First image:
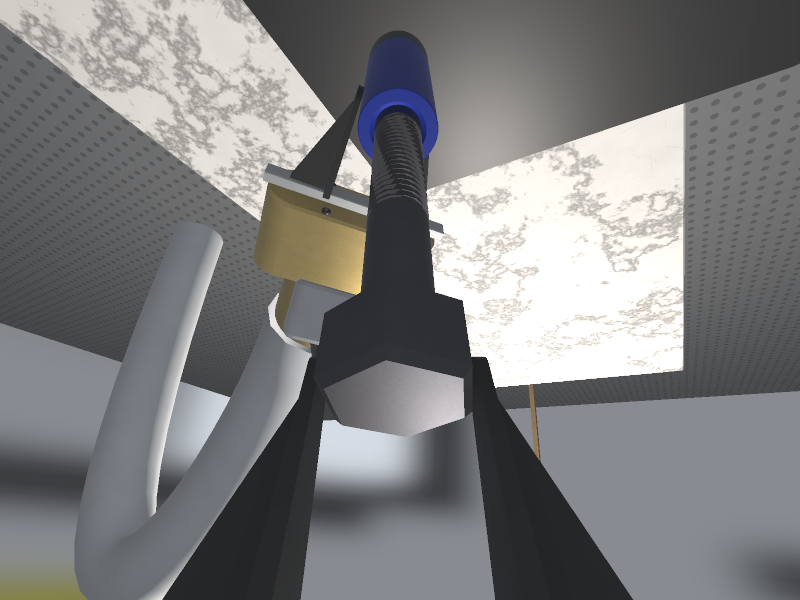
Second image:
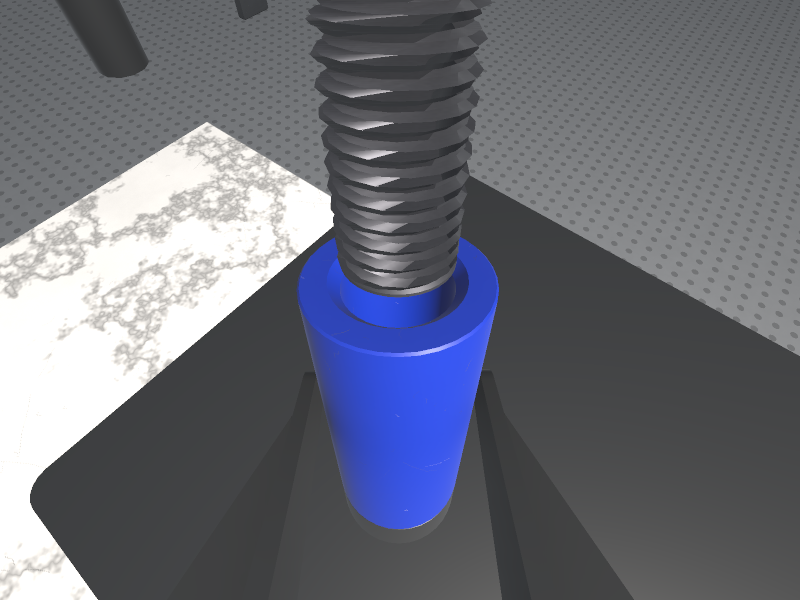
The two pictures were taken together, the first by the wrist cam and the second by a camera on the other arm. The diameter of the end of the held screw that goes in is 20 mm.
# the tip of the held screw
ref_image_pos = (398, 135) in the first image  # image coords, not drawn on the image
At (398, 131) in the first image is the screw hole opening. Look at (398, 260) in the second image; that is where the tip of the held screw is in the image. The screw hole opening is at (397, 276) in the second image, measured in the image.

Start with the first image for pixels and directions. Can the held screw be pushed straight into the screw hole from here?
Yes. It's lined up and straight, so push it straight in.
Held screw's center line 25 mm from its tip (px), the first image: (397, 164)
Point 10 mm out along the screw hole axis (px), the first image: (397, 141)
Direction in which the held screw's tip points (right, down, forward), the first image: [0.00, -0.72, 0.69]
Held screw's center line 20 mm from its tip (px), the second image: (397, 140)
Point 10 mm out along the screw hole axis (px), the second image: (397, 227)
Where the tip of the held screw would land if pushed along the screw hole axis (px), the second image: (398, 276)
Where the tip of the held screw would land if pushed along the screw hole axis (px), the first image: (398, 131)
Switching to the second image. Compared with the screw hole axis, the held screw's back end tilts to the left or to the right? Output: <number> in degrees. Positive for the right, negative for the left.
0
